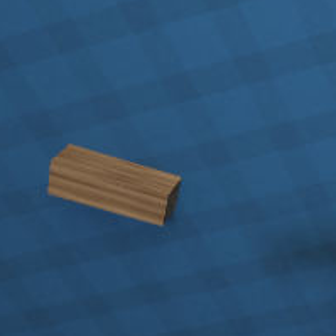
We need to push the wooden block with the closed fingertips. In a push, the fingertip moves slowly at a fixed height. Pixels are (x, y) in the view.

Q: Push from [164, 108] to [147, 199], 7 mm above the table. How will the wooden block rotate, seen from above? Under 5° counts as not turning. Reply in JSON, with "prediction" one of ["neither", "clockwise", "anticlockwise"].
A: {"prediction": "clockwise"}
